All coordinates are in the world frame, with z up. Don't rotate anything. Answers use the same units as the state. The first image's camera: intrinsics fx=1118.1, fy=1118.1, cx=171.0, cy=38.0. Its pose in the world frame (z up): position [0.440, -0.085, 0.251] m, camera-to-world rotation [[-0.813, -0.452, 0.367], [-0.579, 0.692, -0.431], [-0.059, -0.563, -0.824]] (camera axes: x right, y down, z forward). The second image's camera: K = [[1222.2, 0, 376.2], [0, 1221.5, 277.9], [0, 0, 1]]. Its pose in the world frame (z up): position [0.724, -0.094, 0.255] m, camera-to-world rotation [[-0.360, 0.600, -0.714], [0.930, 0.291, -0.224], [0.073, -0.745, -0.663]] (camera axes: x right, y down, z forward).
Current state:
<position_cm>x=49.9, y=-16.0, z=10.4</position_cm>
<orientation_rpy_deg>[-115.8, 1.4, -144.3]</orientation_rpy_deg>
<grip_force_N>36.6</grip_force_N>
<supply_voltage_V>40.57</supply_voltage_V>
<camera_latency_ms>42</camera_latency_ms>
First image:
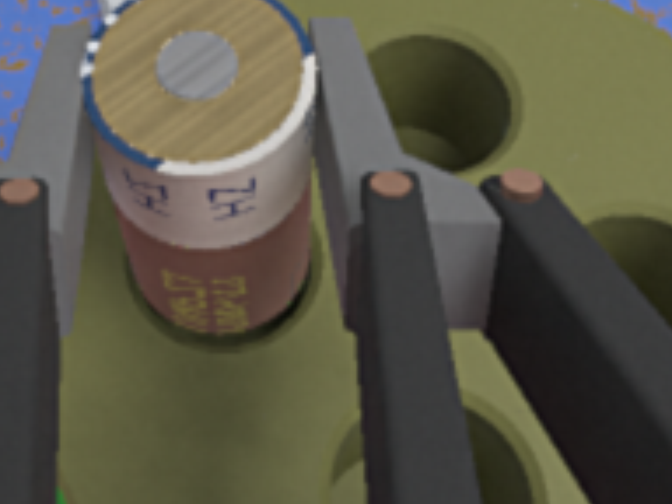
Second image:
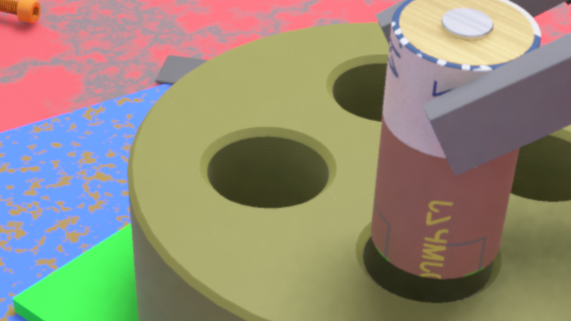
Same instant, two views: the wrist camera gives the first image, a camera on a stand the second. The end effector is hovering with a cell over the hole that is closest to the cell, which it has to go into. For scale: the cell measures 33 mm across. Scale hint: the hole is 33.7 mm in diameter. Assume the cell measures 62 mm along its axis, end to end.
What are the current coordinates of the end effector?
x=49.9, y=-16.0, z=10.4
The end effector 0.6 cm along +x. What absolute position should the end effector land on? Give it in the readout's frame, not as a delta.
x=50.5, y=-16.0, z=10.4
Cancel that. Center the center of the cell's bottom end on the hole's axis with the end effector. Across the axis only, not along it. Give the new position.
x=49.9, y=-16.1, z=10.4
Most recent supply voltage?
40.57 V
